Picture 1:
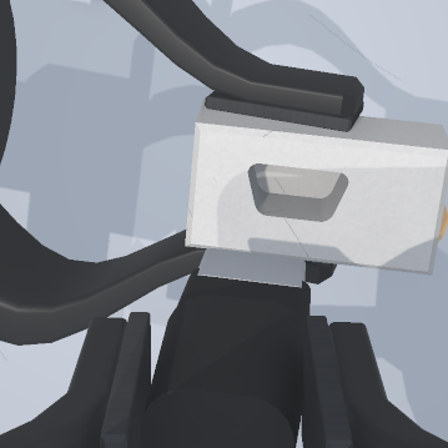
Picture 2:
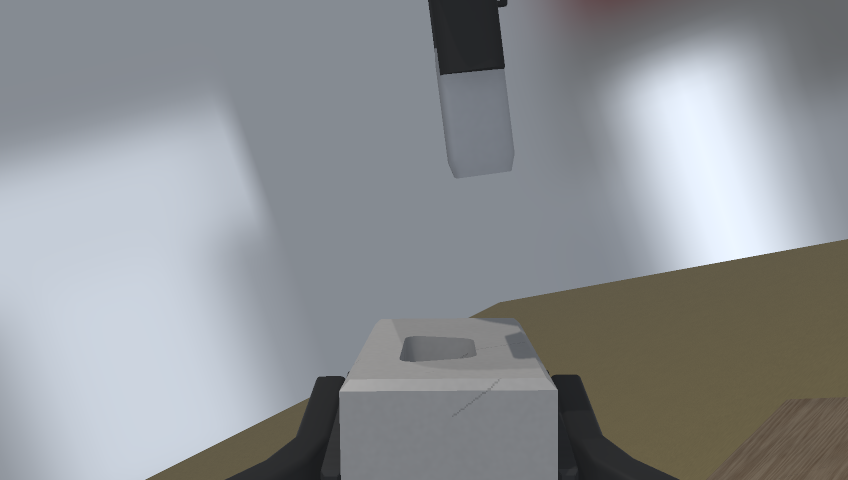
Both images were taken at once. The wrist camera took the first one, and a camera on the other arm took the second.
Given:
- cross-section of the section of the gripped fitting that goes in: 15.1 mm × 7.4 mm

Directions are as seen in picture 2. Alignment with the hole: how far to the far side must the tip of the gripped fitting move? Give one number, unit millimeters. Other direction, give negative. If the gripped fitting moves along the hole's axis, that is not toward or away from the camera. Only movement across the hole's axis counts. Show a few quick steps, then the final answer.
Picture 2: tip at (481, 174), hole at (438, 347)
Picture 1: tip at (253, 273), hole at (296, 193)
Let g be the gap along the axis, d the offset away from picture 2's camera, and s the offset to the right in picture 2
s ≈ 5.5 mm
In picture 2 it looks 20.2 mm out along the axis: 0.98 g + 0.19 d - 0.01 s = 20.2
In picture 1 it looks -6.0 mm across the axis (right is positive): 0.99 d - 0.1 s = -6.0
Solving: g = 21.7 mm, d = -5.5 mm
=> +5.5
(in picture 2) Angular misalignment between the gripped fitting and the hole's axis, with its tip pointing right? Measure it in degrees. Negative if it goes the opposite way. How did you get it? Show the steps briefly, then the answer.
Tip at (481, 174)
20 mm back along its center line: (460, 3)
If it were straight, that would be at (480, 2)
The difference has a component of 20.1 px left
At about 8.61 px/mm, that's 20.1 / 8.61 = 2.3 mm
Its back end leans asin(2.3 / 20) = 7° that way, so its tip points right
=> +7
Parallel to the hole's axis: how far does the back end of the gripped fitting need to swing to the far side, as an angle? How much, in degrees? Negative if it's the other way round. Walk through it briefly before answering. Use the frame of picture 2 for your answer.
If it were straight, the gripped fitting would be seen about 91° from end-on
It's seen about 89° from end-on
Its back end leans 91 - 89 = 2° to the near side, so its tip points to the far side
=> +2
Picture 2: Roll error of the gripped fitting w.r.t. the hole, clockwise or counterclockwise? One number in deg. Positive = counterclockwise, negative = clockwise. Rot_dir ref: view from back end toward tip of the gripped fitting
+1
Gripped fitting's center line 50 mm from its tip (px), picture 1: (220, 426)
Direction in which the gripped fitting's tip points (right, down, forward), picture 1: [0.13, -0.19, 0.97]
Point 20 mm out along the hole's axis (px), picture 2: (436, 189)
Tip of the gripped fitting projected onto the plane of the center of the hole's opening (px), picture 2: (483, 356)
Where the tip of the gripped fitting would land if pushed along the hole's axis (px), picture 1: (260, 219)
